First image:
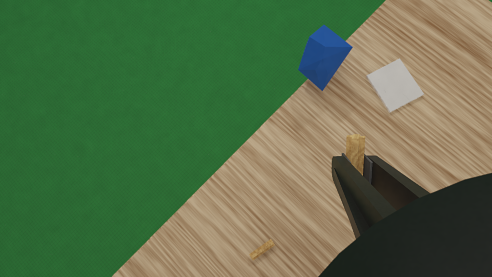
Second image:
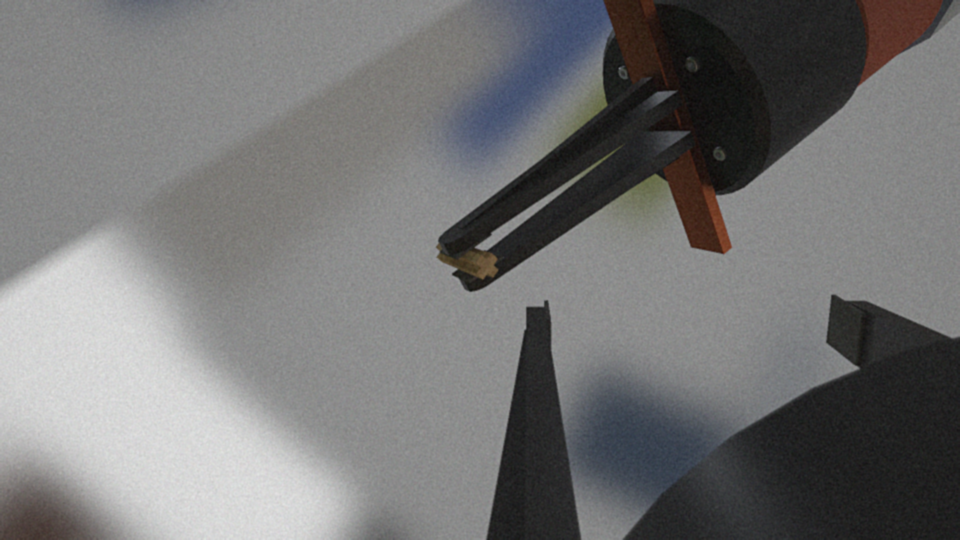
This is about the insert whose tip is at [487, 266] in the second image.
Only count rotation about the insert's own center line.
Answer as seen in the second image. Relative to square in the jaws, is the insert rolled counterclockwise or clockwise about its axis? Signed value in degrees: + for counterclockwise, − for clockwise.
20
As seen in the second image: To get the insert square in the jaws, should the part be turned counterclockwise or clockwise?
Clockwise
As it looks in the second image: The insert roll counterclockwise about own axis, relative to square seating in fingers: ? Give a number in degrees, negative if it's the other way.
20
